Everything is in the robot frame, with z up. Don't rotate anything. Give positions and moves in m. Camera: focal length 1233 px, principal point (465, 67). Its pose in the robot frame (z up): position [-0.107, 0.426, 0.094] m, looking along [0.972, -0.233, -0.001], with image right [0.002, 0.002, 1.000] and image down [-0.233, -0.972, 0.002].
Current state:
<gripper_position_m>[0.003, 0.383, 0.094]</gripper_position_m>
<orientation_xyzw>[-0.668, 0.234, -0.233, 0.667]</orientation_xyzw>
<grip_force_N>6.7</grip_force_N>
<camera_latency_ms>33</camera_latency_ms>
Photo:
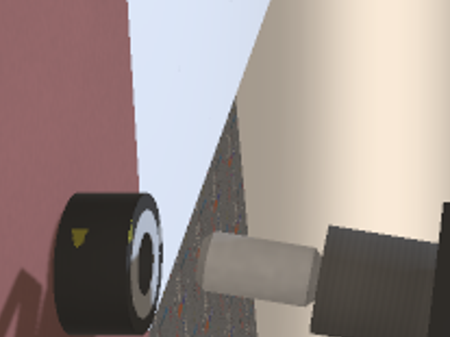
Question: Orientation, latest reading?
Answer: [-0.668, 0.234, -0.233, 0.667]

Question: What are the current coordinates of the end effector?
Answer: [0.003, 0.383, 0.094]

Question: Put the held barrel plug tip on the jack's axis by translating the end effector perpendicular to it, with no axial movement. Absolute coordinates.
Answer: [0.002, 0.383, 0.094]
